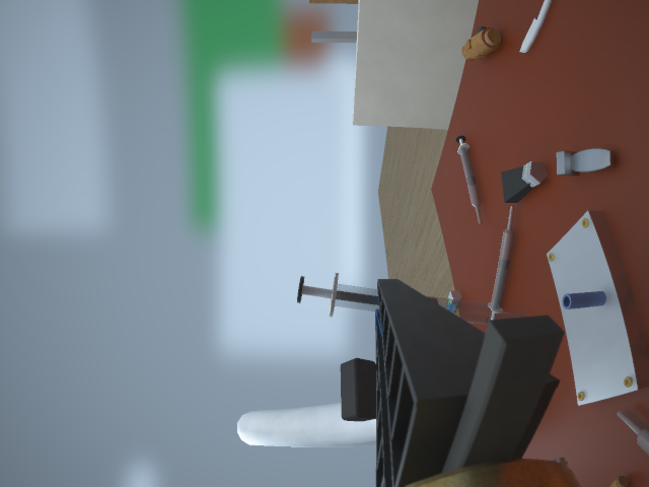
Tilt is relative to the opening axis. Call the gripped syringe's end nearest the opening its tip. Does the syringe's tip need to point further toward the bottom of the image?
No

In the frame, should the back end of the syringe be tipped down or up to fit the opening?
down

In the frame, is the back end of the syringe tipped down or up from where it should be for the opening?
up

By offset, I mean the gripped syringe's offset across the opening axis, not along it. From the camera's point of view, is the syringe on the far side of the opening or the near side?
The far side

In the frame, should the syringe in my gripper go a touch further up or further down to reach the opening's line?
up

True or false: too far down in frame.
True

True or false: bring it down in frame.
False
